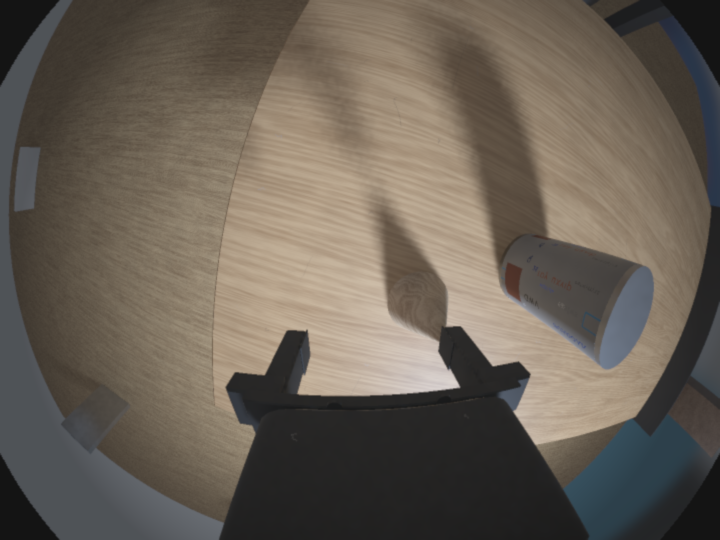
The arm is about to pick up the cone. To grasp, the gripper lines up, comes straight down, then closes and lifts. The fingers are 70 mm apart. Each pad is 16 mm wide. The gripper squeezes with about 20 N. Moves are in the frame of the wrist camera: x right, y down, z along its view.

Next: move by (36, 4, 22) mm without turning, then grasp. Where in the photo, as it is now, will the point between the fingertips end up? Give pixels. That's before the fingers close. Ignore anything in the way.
(430, 336)

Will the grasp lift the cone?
Yes.
